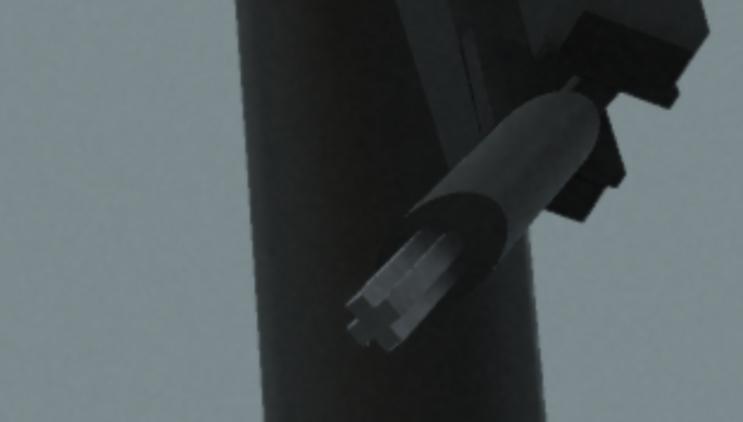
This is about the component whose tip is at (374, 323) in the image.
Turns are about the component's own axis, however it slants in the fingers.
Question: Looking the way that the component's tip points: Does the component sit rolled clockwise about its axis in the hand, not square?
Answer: no
